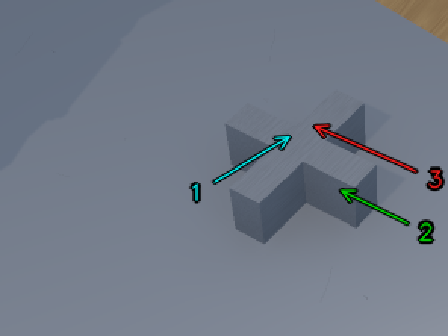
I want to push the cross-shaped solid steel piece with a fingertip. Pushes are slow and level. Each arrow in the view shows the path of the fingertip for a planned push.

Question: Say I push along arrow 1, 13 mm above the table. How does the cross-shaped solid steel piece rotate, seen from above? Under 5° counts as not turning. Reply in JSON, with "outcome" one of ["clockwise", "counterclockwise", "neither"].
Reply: {"outcome": "clockwise"}
